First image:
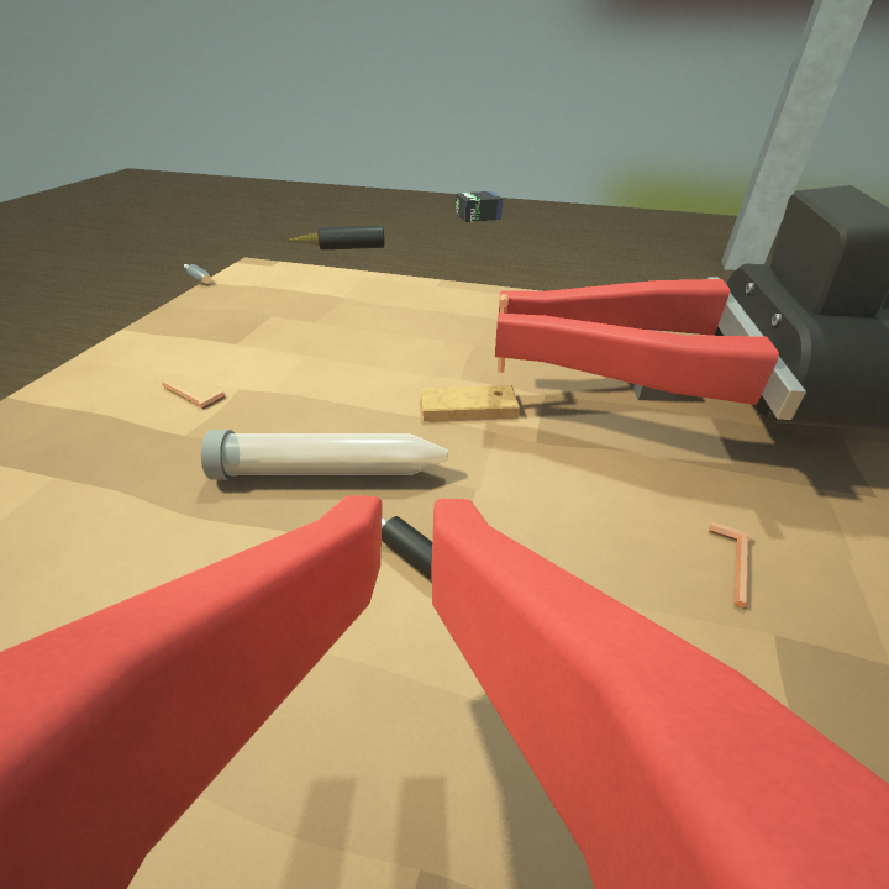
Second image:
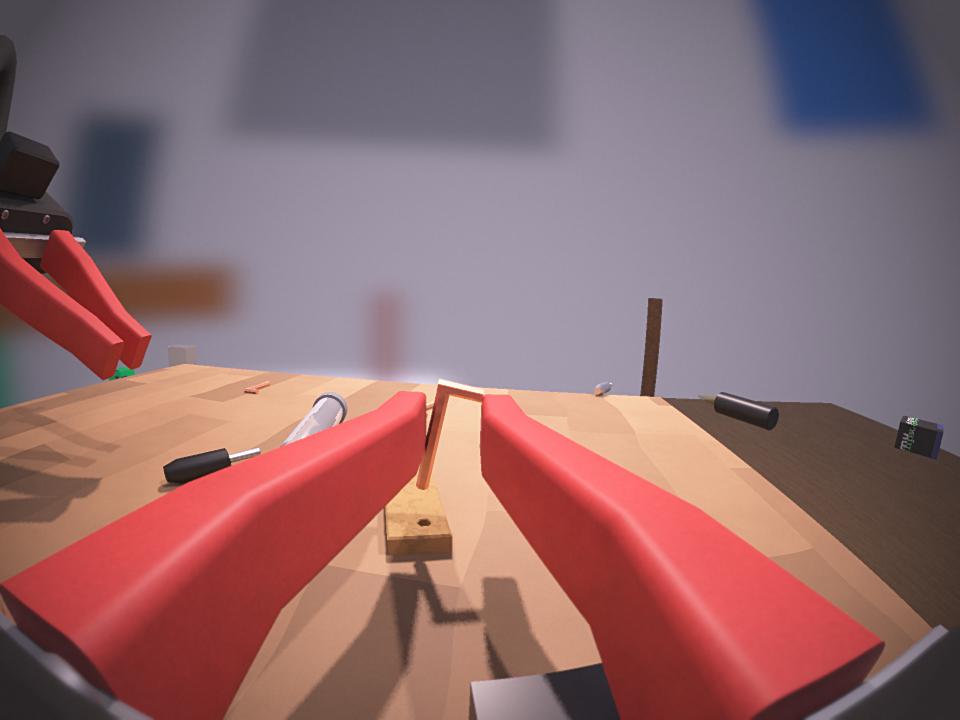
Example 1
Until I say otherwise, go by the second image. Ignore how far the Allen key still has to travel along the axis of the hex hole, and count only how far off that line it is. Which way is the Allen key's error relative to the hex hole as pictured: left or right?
Left
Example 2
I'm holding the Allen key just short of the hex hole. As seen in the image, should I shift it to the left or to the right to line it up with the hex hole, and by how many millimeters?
To the right, 0.7 mm
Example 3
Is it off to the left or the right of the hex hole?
left
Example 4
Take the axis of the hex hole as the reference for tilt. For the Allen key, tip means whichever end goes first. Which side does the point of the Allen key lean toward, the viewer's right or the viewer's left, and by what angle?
The viewer's left, 12°
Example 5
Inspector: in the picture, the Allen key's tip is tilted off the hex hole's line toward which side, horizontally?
Left
